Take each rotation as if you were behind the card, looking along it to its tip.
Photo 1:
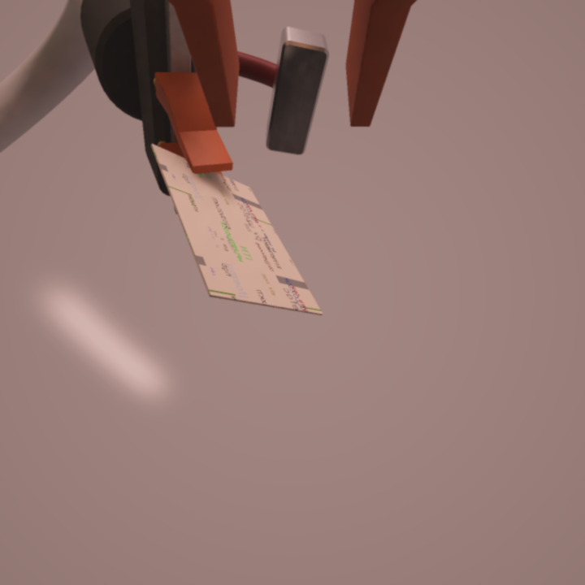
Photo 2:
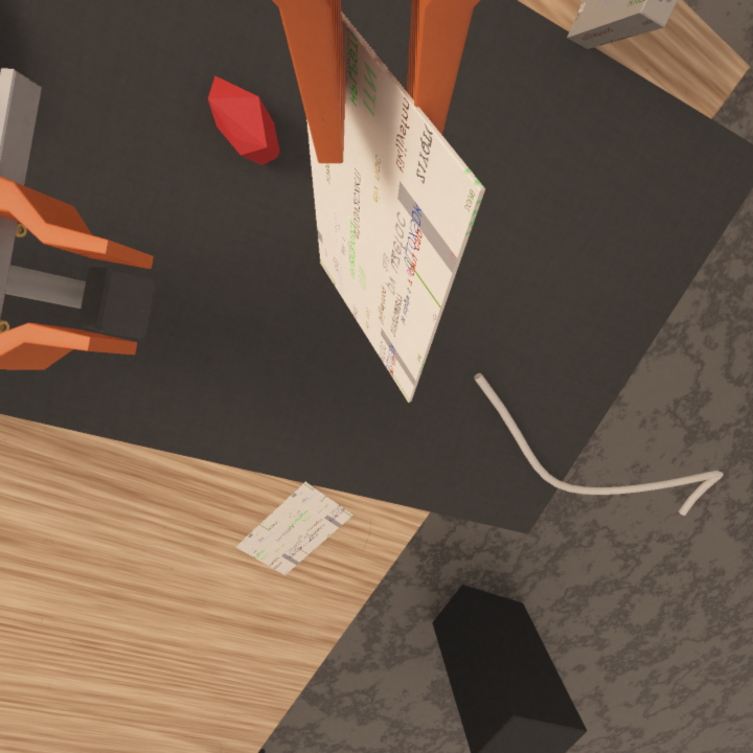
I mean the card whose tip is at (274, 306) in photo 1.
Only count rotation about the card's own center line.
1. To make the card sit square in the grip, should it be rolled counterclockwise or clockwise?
Clockwise
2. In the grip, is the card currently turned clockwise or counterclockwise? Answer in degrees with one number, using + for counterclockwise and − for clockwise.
+30
